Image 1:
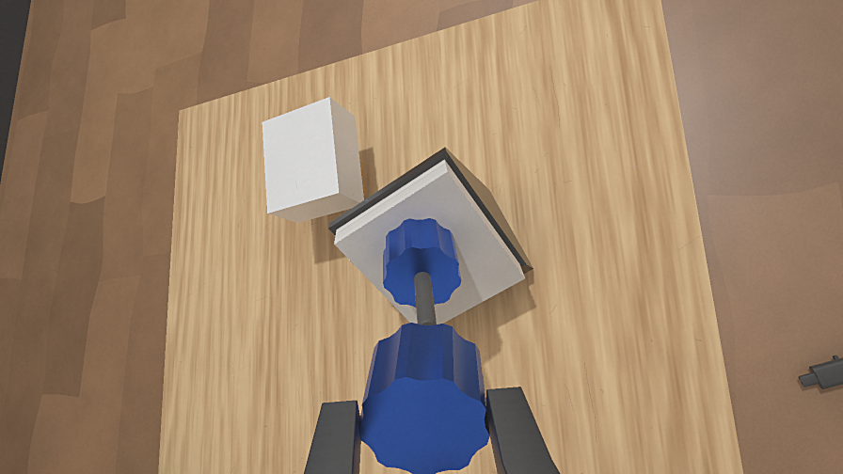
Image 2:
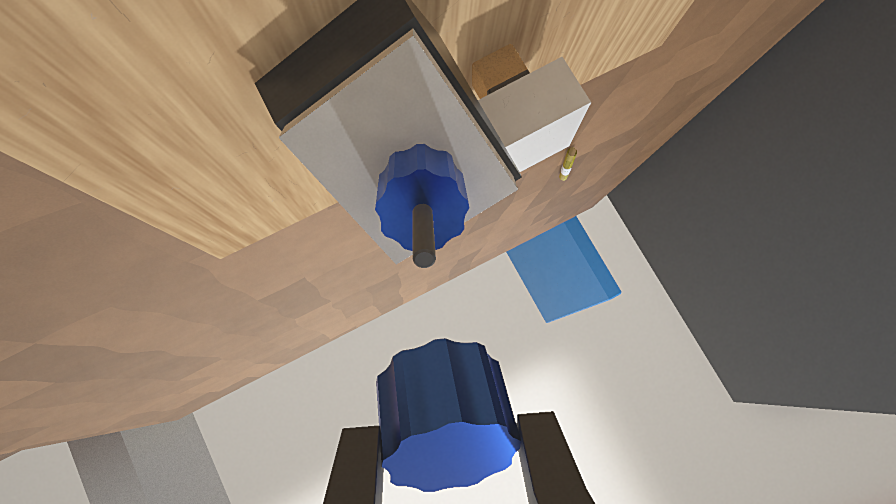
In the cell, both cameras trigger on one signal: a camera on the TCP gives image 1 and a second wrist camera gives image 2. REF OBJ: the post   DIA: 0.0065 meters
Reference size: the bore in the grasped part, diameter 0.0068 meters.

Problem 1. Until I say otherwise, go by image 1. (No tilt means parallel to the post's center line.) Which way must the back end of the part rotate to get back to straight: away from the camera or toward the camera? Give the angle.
Away from the camera, 9°
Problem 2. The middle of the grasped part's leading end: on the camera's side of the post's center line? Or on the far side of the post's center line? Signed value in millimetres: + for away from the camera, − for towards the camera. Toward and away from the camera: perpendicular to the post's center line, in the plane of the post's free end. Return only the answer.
-14.3
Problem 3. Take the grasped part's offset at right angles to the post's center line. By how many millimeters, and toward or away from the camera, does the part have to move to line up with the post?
14.3 mm away from the camera.
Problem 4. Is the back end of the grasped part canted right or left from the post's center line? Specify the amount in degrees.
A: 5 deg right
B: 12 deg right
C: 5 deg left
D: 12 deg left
C
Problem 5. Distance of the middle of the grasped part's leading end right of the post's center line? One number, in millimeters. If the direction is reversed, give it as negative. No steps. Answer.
-1.4
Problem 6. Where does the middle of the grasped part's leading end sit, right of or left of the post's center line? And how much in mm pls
1.4 mm left
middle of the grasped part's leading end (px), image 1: (426, 368)
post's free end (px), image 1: (427, 328)
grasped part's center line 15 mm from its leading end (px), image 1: (424, 409)
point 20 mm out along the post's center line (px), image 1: (431, 373)
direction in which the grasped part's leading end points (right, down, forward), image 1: [0.04, -0.40, 0.91]
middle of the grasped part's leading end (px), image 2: (438, 377)
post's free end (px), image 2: (424, 259)
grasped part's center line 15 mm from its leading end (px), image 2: (448, 433)
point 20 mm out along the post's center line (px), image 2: (426, 305)
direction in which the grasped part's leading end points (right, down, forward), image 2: [-0.16, -0.66, 0.73]
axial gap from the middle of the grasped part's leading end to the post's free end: 30.6 mm
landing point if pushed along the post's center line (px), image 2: (433, 299)
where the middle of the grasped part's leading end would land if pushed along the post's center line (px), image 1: (419, 295)
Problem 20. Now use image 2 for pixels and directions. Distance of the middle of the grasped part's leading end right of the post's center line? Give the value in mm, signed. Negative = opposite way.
2.2
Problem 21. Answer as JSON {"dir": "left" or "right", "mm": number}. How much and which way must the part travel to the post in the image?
{"dir": "left", "mm": 2.2}
